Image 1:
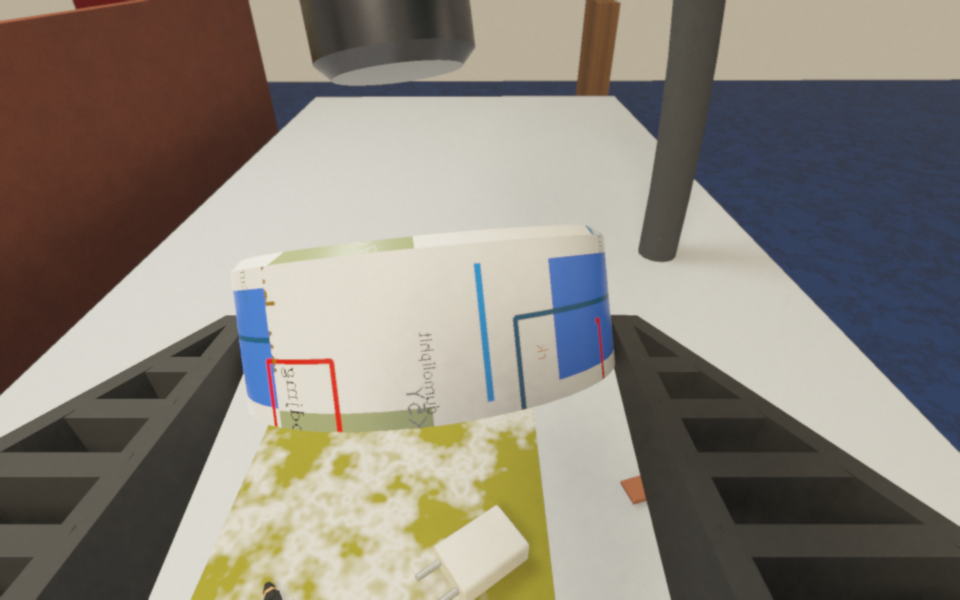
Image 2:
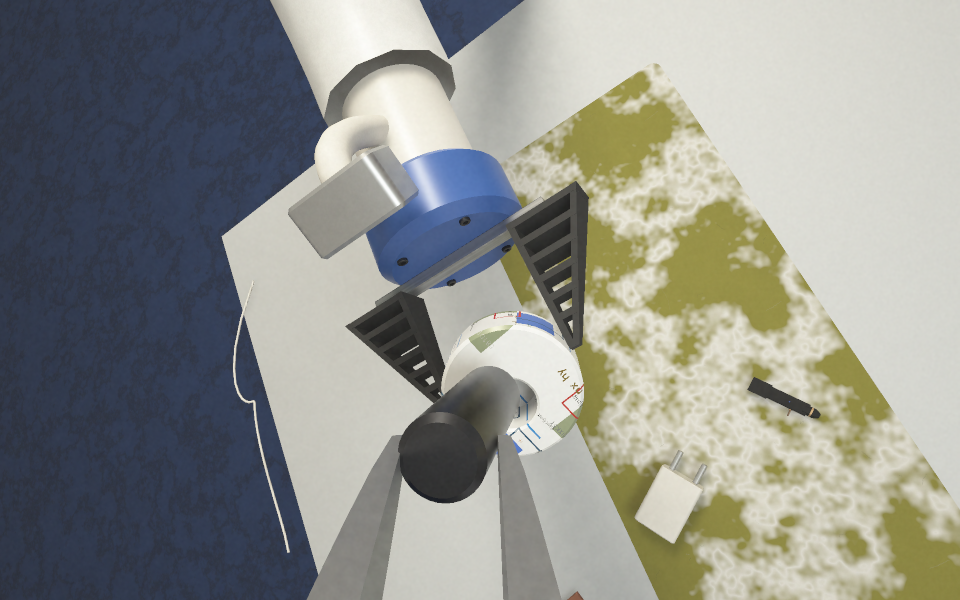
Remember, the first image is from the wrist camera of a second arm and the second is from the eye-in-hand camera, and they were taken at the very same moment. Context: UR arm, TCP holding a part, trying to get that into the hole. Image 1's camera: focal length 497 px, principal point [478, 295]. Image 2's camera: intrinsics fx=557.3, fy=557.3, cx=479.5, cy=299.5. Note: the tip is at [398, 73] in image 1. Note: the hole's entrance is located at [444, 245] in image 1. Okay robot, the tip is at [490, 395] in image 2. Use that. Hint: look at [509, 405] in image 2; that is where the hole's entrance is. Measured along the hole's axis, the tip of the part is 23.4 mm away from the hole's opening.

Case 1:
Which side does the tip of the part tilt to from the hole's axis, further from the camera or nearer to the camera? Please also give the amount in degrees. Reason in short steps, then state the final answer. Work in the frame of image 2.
Tip at [490, 395]
50 mm back along its center line: [459, 434]
If it were straight, that would be at [478, 473]
The difference has a component of 33.1 px nearer to the camera
At about 3.25 px/mm, that's 33.1 / 3.25 = 10.2 mm
Its back end leans asin(10.2 / 50) = 12° that way, so its tip points further from the camera
Answer: 12 degrees further
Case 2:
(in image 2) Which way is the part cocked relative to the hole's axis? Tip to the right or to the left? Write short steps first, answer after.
Tip at [490, 395]
50 mm back along its center line: [459, 434]
If it were straight, that would be at [478, 473]
The difference has a component of 22.5 px to the left
At about 3.65 px/mm, that's 22.5 / 3.65 = 6.2 mm
Its back end leans asin(6.2 / 50) = 7° that way, so its tip points to the right
Answer: Right
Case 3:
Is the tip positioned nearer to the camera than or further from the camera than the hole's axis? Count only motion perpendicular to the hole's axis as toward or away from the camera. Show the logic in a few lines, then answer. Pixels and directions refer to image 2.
Image 2: tip at [490, 395], hole at [509, 405]
Image 1: tip at [398, 73], hole at [444, 245]
Let g be the gap along the axis, d the offset away from image 2's camera, and s the offset to the right in image 2
s ≈ -7.8 mm
In image 2 it looks -2.9 mm out along the axis: 0.44 g + 0.9 d + 0.03 s = -2.9
In image 1 it looks 24.1 mm out along the axis: 1.0 g - 0.03 d - 0.03 s = 24.1
Solving: g = 23.4 mm, d = -14.4 mm
Answer: Nearer
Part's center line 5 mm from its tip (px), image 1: [391, 34]
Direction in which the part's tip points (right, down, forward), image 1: [0.13, 0.95, 0.29]
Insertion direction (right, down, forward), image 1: [0.10, 0.99, 0.06]
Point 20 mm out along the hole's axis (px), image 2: [508, 428]
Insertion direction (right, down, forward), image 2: [0.08, -0.26, 0.96]
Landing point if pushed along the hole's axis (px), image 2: [493, 370]
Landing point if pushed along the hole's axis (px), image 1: [417, 243]
